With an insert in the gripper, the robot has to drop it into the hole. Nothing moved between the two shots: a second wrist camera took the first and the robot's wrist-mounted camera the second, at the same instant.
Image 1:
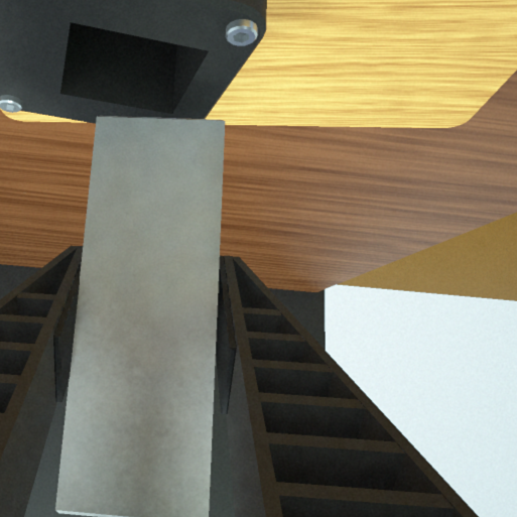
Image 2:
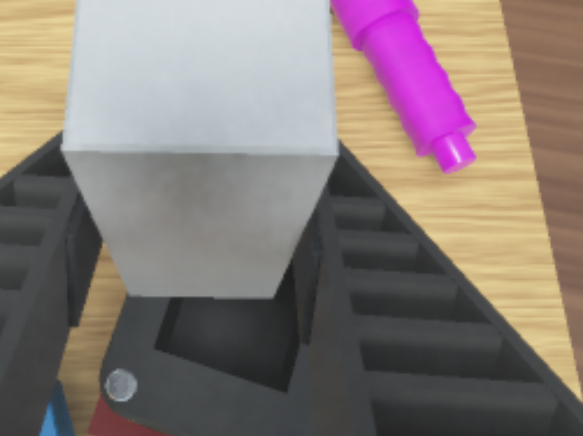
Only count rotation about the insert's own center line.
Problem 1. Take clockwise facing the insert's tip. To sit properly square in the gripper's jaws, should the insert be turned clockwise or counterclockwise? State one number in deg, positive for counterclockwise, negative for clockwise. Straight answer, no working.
3

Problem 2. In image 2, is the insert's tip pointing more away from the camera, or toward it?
away
